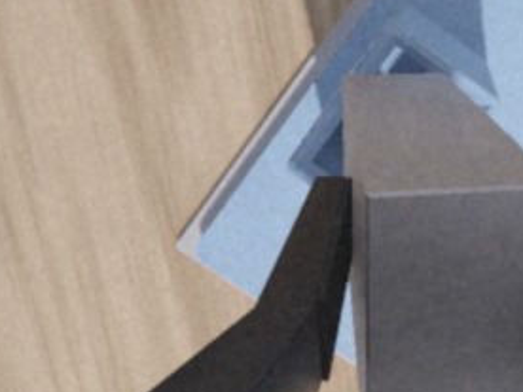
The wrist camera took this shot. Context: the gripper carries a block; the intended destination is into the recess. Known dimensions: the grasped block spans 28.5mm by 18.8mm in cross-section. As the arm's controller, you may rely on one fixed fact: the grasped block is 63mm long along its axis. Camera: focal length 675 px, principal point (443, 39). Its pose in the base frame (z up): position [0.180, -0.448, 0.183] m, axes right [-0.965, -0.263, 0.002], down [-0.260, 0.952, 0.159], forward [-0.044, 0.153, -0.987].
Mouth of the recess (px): (393, 136)
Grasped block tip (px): (394, 148)
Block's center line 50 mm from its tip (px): (440, 270)
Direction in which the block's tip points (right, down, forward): [-0.18, -0.12, 0.98]
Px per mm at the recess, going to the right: 4.9
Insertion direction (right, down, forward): [0.00, -0.16, 0.99]
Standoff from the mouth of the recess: 11 mm
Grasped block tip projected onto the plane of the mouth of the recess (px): (397, 130)
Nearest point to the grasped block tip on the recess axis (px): (388, 154)

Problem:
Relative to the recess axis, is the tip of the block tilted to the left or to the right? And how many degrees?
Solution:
Left, 9°

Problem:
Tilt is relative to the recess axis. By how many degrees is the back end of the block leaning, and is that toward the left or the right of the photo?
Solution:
9°, toward the right.

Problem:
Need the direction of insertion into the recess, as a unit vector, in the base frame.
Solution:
[0.00, 0.00, -1.00]

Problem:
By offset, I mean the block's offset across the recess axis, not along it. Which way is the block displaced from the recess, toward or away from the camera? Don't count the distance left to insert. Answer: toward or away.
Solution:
toward

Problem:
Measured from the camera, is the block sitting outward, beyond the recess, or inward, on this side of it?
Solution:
Inward

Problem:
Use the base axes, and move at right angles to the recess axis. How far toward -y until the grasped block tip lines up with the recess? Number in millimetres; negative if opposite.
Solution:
-1

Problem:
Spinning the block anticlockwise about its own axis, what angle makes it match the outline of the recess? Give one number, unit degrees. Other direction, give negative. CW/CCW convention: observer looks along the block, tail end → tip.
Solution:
-36

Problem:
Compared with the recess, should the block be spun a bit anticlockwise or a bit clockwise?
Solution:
clockwise

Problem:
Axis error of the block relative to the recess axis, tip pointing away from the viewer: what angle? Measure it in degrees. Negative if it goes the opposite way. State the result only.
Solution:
4

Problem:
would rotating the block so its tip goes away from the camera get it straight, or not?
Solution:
no
